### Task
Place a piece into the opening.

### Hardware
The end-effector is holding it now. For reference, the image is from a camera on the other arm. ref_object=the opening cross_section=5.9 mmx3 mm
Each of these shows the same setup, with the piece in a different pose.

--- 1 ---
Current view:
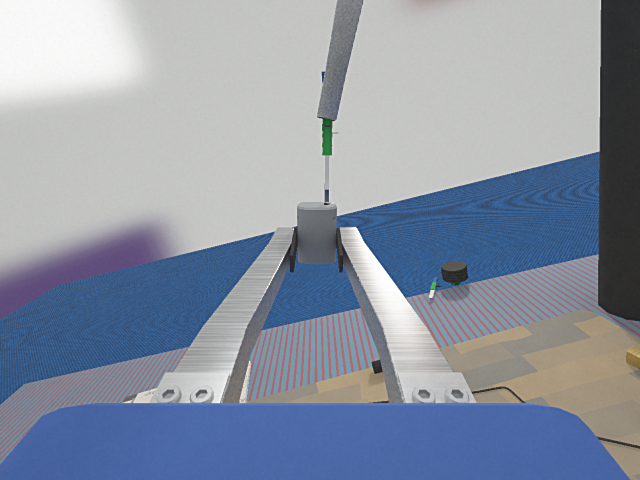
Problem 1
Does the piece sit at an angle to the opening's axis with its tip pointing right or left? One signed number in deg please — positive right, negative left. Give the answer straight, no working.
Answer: 0
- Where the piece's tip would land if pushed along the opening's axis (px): (326, 203)
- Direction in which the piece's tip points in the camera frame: [0.00, 0.95, 0.32]

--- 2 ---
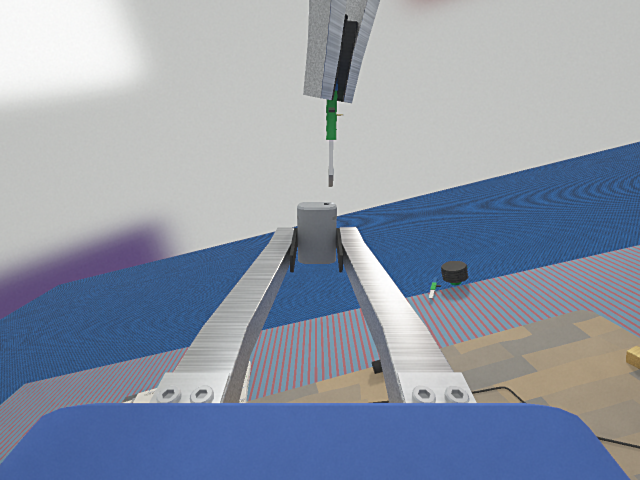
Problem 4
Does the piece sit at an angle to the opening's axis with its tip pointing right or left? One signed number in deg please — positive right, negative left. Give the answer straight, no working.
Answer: 0
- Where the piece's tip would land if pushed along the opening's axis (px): (330, 204)
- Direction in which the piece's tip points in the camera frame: [0.01, 0.87, 0.49]

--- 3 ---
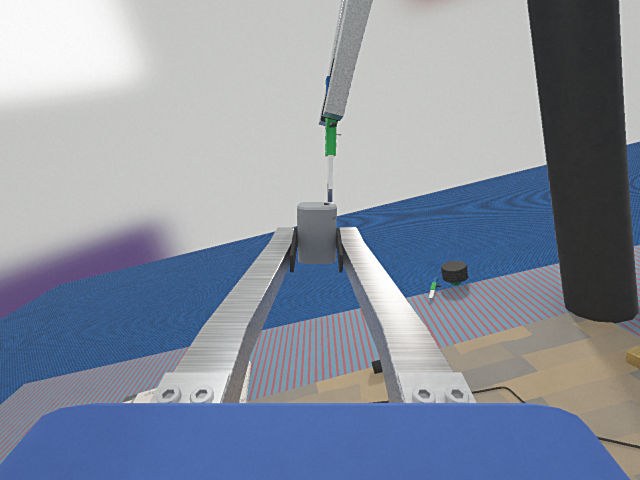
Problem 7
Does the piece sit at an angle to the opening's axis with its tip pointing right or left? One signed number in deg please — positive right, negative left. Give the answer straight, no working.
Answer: 0
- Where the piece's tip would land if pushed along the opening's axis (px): (329, 204)
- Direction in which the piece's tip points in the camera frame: [-0.01, 0.99, 0.13]

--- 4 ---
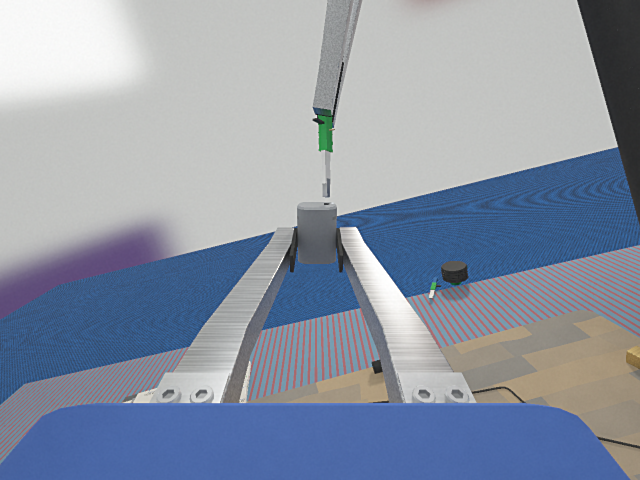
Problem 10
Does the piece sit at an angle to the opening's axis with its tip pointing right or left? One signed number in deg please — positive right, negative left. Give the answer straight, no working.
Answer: 1
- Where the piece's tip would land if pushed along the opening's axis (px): (326, 203)
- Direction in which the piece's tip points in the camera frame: [0.02, 1.00, 0.03]

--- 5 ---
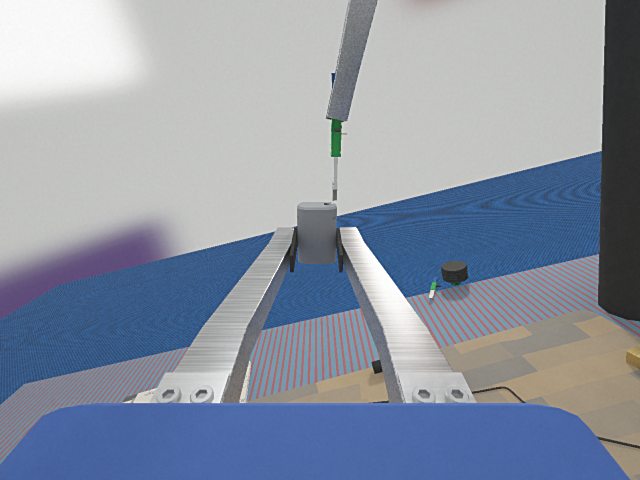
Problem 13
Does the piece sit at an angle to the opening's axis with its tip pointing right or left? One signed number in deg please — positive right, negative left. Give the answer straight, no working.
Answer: 0
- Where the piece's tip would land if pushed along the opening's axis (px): (334, 201)
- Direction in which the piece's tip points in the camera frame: [0.00, 0.88, 0.47]

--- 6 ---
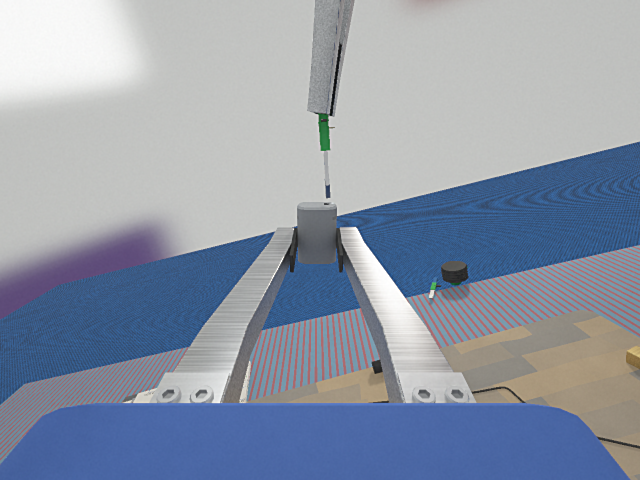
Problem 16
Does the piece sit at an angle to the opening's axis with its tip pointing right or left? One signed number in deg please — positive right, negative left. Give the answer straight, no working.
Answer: 4
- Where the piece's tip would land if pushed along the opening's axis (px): (328, 204)
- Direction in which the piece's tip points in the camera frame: [0.07, 0.95, 0.29]

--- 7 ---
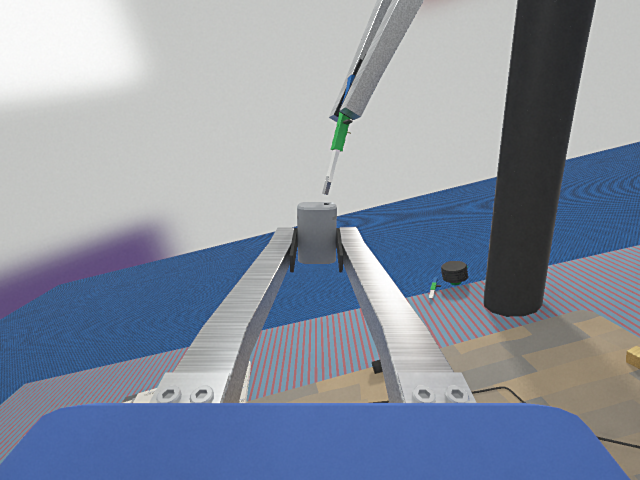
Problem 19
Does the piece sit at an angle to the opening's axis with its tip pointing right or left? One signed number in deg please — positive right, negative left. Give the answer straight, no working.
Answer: -14
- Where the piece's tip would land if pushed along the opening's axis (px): (325, 202)
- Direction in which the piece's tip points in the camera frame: [-0.25, 0.96, 0.12]

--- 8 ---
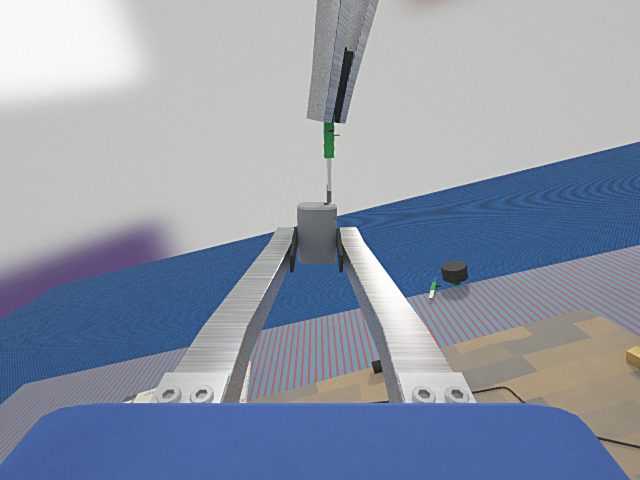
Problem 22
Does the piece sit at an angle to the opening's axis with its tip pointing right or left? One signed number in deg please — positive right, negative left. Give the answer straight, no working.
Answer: 1
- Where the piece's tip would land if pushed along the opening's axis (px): (329, 202)
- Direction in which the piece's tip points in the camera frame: [0.01, 0.91, 0.42]
